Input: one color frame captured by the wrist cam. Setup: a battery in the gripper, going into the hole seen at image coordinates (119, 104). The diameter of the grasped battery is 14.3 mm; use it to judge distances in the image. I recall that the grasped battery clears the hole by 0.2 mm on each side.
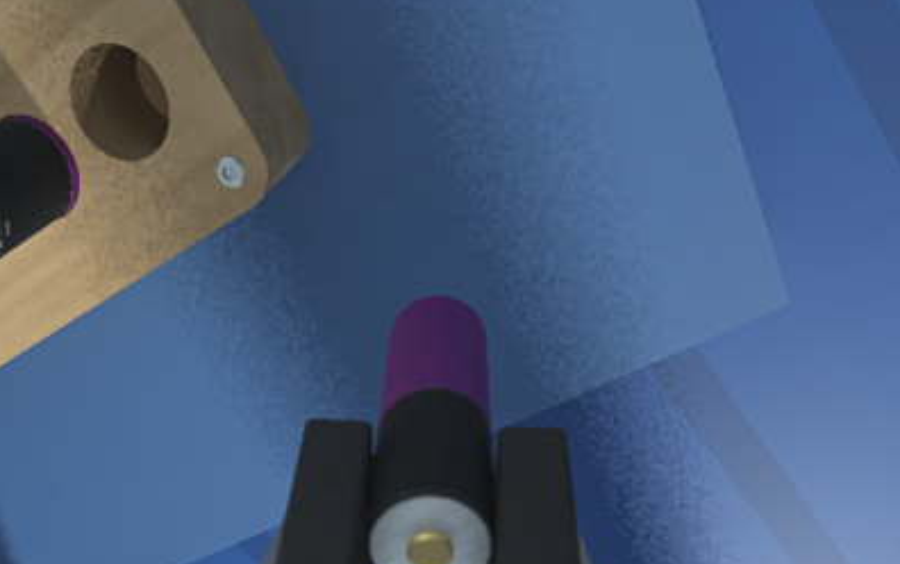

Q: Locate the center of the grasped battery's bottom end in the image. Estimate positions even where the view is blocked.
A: (437, 343)
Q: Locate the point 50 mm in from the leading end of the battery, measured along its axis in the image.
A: (430, 547)
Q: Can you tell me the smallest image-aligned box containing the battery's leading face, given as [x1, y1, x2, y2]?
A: [389, 294, 486, 387]
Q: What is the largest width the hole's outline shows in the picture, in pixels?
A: 124 px
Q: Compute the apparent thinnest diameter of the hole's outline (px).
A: 93 px
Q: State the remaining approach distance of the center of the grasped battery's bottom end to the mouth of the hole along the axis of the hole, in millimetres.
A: 11.4 mm
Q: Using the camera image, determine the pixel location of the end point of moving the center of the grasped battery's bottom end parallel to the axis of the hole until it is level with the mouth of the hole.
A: (447, 313)
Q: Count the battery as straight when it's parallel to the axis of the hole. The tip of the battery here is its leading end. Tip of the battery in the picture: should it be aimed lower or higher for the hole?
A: lower
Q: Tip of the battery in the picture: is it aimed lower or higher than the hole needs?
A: higher
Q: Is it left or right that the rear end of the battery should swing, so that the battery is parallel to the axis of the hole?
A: left
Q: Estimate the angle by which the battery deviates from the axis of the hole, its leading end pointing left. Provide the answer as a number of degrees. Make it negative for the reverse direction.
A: 7
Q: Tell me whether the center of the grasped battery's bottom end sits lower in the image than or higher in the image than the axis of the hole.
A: lower
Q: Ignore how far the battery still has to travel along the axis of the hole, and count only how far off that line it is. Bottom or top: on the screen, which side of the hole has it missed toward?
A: bottom
